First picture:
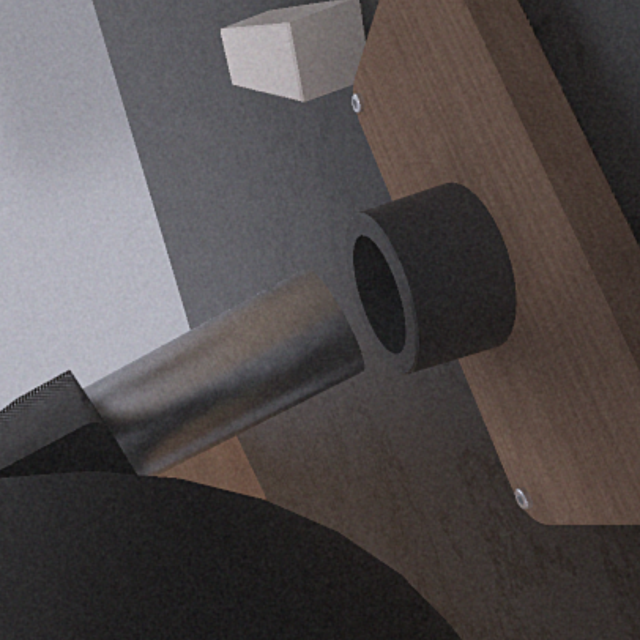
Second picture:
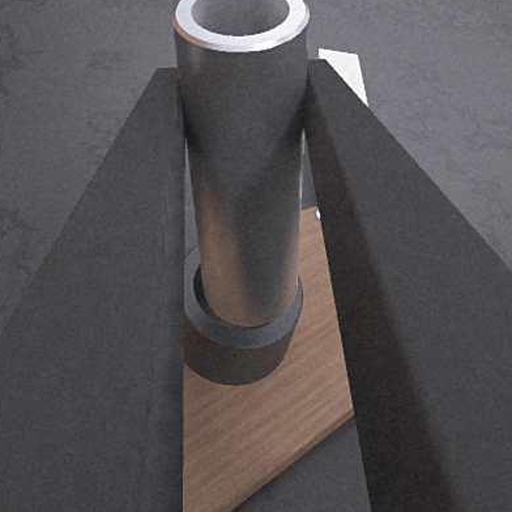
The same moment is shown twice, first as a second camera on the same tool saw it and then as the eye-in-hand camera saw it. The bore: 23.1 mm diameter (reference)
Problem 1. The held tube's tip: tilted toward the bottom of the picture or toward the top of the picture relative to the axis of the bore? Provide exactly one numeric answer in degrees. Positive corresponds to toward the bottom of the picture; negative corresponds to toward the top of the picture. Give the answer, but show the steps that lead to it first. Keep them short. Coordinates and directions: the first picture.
Tip at (333, 320)
30 mm back along its center line: (183, 398)
If it were straight, that would be at (172, 371)
The difference has a component of 29.3 px toward the bottom of the picture
At about 5.38 px/mm, that's 29.3 / 5.38 = 5.4 mm
Its rear end leans asin(5.4 / 30) = 10° that way, so its tip points toward the top of the picture
Answer: -10
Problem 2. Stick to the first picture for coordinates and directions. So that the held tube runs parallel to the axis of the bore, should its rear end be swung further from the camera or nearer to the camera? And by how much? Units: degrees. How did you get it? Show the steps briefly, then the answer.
If it were straight, the held tube would be seen about 77° from end-on
It's seen about 80° from end-on
Its rear end leans 80 - 77 = 3° further from the camera, so its tip points nearer to the camera
Answer: Nearer, 3°
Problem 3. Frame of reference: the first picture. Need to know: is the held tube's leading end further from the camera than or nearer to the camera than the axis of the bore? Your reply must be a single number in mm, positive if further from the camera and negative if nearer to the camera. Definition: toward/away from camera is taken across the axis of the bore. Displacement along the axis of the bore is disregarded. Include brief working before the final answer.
The first picture: tip at (333, 320), bore at (377, 295)
The second picture: tip at (250, 281), bore at (240, 285)
Let g be the gap along the axis, d the offset away from the first picture's camera, and s the offset downward in the first picture
s ≈ 1.8 mm
In the first picture it looks 8.2 mm out along the axis: 0.96 g + 0.29 d = 8.2
In the second picture it looks 1.9 mm across the axis (right is positive): -0.57 d - 0.82 s = 1.9
Solving: g = 10.3 mm, d = -5.9 mm
Answer: -5.9
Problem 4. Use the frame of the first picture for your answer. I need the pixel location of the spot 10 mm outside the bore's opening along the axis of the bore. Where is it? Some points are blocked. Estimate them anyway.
(324, 312)
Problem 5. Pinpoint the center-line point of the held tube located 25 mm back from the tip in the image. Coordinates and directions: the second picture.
(247, 207)
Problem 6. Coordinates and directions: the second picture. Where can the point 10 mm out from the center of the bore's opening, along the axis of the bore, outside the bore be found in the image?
(247, 259)
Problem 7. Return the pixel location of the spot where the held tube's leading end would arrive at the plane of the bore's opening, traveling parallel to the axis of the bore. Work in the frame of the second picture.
(242, 309)
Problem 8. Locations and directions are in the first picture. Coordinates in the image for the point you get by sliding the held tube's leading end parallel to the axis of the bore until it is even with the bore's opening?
(390, 301)
